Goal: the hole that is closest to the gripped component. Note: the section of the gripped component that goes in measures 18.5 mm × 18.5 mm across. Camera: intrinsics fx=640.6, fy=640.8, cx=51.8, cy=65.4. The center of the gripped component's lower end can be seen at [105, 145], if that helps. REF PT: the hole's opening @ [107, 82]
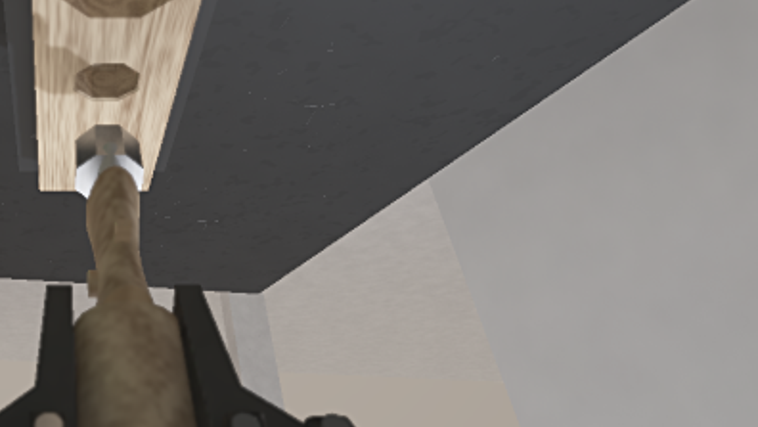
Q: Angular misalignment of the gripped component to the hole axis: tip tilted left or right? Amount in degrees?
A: 2° left
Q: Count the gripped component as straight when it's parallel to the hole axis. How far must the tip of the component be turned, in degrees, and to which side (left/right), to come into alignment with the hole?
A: 2 degrees, right
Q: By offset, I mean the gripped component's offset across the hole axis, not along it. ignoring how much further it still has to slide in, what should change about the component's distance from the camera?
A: make it closer
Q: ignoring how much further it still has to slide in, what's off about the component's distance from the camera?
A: it's too far
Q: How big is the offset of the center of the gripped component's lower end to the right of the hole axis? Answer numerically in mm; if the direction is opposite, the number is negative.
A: -1.3
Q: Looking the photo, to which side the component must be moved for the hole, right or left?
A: Right
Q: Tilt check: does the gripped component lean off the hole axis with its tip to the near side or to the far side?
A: Far side
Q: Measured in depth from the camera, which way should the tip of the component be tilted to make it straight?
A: Toward the camera
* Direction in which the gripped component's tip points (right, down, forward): [0.00, -0.57, 0.82]
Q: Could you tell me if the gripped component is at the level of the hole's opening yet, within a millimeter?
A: No
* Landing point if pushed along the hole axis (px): [103, 93]
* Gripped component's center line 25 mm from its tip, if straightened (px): [109, 226]
